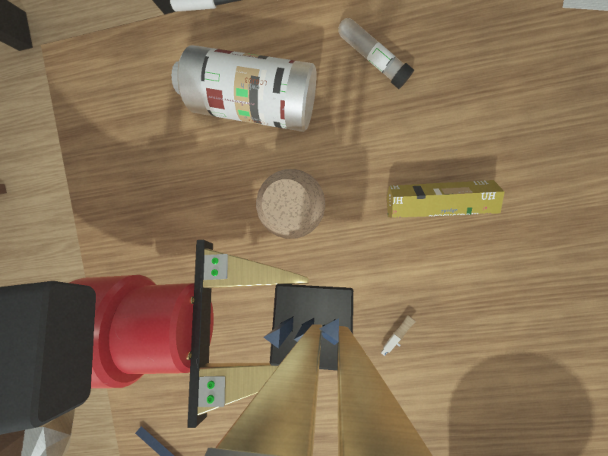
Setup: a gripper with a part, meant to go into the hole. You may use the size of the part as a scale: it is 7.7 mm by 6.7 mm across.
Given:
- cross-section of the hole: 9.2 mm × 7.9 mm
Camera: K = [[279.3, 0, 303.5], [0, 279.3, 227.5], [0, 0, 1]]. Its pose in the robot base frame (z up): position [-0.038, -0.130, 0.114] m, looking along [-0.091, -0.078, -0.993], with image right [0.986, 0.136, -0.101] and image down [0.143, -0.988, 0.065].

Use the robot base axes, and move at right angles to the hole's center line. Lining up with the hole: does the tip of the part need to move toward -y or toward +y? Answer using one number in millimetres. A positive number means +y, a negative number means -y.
6
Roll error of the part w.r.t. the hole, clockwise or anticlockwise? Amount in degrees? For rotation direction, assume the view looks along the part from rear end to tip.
0°
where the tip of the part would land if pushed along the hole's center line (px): (330, 337)
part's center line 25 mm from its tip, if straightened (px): (332, 345)
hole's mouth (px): (330, 326)
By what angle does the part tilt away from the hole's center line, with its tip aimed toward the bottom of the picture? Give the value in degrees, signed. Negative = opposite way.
10
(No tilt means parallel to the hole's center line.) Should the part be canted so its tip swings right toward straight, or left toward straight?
Left
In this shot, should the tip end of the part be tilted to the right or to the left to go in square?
It should be tilted to the left.
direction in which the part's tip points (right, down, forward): [0.08, 0.40, 0.91]
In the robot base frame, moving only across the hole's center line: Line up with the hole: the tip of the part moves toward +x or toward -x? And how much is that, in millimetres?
1 mm -x
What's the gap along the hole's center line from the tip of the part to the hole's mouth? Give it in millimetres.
Can't tell exactly from nearly end-on: about 0 to 10 mm. A look from the side would help.
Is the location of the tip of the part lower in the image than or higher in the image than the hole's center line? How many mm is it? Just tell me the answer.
6 mm lower
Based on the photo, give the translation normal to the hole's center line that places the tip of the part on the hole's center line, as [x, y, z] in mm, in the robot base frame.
[-0.9, 6.0, -1.8]
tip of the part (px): (330, 337)
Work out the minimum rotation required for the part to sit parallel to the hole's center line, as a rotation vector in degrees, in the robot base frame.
[10, 3, -1]
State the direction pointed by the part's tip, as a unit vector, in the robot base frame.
[0.05, -0.45, -0.89]
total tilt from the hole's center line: 10°
